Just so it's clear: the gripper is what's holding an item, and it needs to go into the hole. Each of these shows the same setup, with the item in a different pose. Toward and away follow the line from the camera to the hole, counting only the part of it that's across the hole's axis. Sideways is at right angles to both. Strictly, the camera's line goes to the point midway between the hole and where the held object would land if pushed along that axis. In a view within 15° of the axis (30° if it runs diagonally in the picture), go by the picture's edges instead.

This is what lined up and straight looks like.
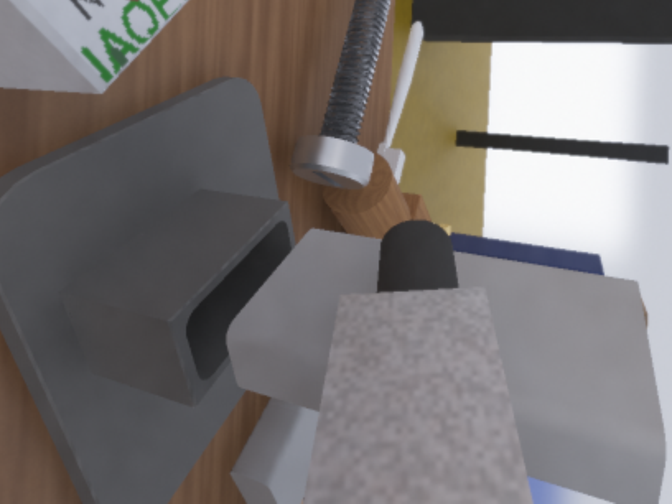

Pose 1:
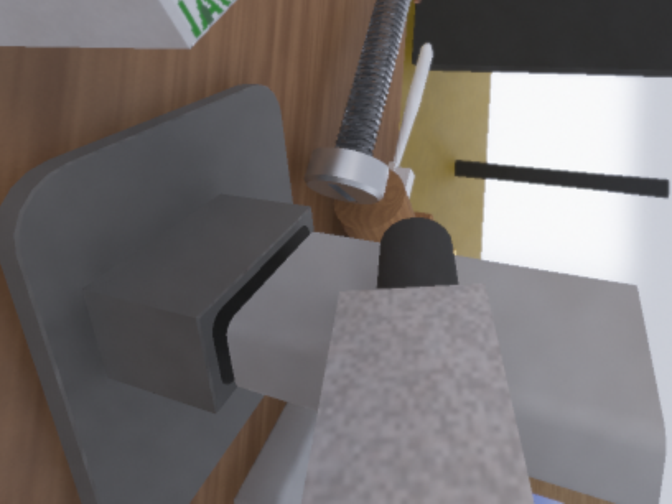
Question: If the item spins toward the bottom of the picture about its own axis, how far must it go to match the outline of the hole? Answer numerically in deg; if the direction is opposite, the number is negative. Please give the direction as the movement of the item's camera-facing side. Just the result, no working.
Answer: 0
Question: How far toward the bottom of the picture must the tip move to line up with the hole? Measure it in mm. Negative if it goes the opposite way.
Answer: 0

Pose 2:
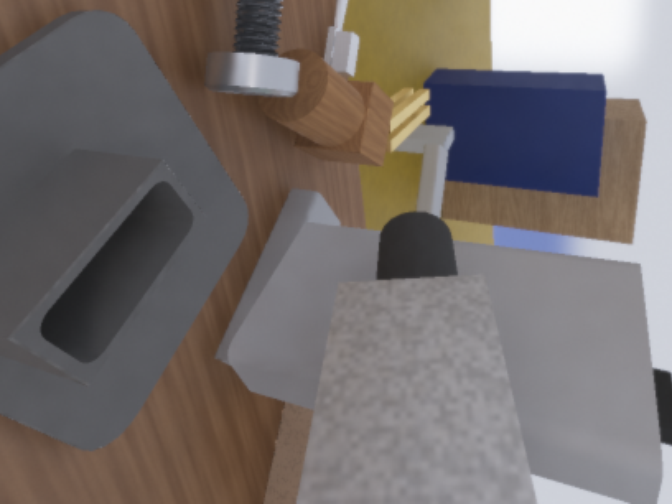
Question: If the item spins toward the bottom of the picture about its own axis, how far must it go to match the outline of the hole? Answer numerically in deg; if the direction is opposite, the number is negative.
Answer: 7
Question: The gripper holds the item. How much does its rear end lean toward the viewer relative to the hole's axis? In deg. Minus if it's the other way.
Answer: 3

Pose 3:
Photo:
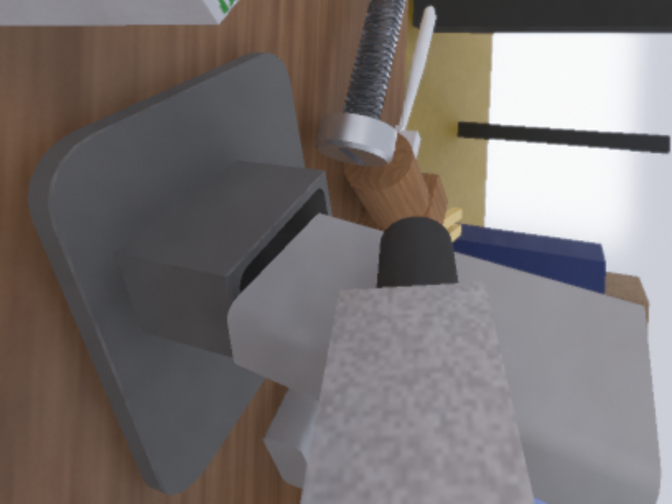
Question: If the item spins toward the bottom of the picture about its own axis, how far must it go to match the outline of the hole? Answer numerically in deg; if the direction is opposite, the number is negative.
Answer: 1
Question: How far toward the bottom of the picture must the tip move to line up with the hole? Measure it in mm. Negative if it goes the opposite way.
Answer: -6

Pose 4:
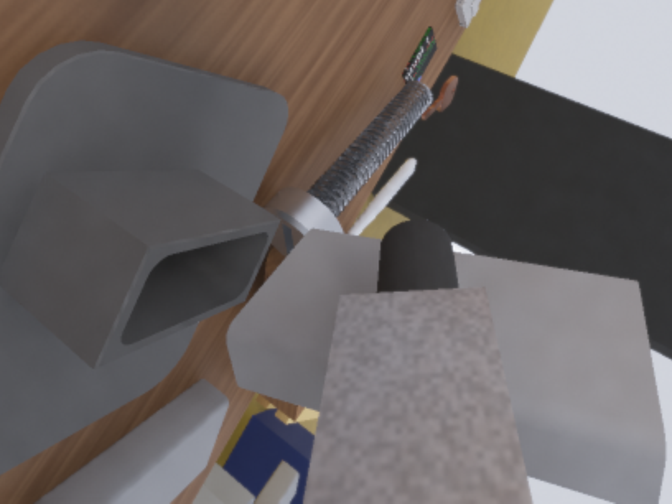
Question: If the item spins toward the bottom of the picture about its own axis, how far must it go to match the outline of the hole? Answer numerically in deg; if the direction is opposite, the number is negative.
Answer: -28
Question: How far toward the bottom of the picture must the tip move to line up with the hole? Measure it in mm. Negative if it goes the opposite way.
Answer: 5

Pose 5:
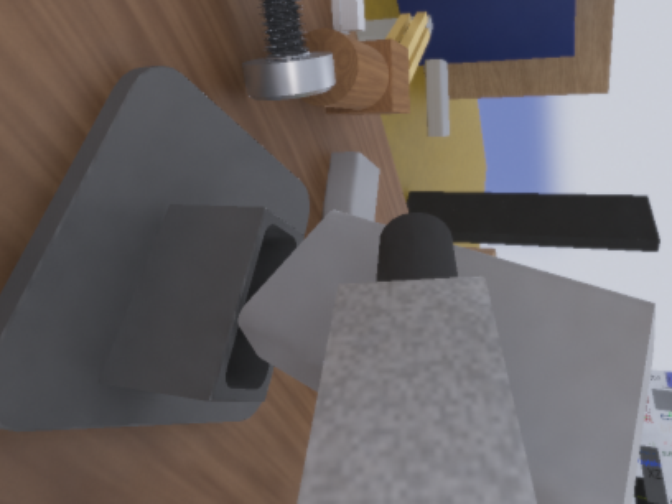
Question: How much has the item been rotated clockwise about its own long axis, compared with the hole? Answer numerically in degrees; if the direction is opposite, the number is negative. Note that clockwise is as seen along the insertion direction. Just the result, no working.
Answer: 26
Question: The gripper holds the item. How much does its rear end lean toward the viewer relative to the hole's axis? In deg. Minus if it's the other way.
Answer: 13
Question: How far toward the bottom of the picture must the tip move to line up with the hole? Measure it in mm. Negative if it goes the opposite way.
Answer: 6

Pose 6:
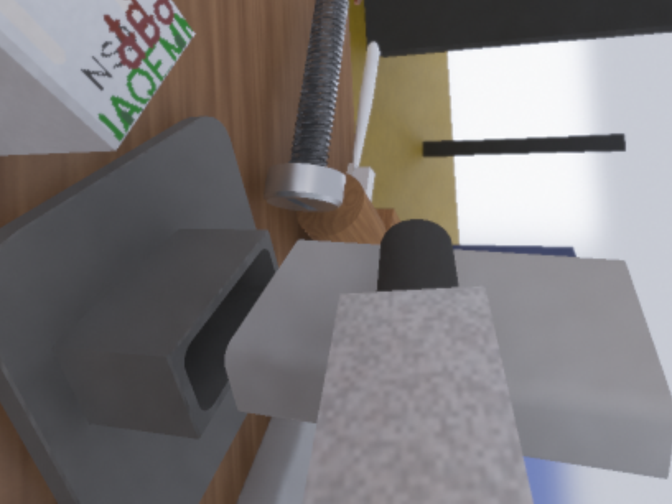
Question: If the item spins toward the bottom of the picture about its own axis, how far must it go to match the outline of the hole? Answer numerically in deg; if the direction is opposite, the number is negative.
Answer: 0
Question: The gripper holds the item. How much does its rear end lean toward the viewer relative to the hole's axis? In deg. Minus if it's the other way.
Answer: -2
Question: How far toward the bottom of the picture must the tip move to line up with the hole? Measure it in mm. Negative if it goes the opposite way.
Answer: 2
